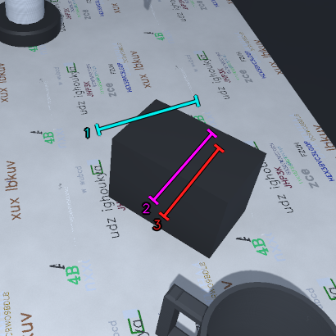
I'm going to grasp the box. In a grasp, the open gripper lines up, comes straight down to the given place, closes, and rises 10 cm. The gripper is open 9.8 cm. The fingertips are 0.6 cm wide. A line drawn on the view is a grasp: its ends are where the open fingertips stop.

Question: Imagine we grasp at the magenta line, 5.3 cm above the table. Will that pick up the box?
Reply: Yes
